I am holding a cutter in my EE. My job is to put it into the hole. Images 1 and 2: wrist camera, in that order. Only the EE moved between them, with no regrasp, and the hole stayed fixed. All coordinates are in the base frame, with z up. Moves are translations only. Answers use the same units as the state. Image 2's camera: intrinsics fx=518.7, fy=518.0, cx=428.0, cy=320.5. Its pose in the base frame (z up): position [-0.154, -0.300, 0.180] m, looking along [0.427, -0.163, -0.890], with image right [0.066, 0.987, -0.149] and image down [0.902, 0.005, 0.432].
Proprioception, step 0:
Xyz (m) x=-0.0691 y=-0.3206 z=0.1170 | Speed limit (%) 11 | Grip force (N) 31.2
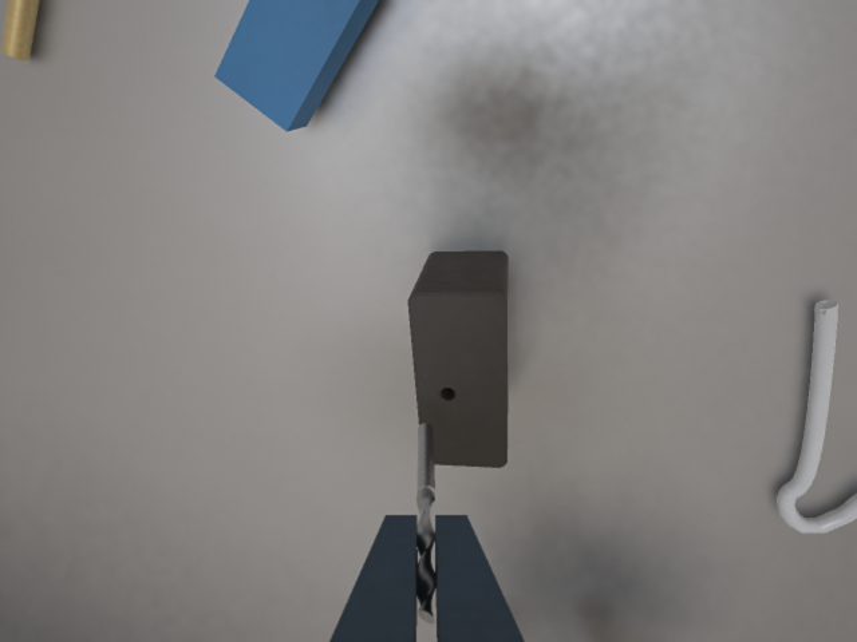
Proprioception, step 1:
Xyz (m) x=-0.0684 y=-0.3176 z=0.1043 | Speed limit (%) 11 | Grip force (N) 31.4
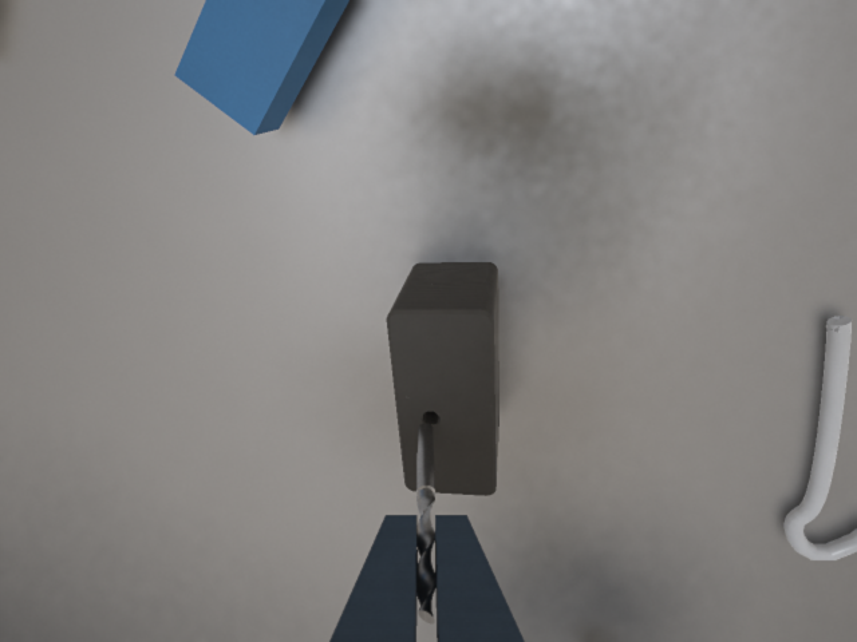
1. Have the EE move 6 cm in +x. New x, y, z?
x=-0.0084 y=-0.3176 z=0.1043
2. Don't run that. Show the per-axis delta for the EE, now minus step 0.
x=0.0007 y=0.0030 z=-0.0127
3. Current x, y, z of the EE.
x=-0.0684 y=-0.3176 z=0.1043
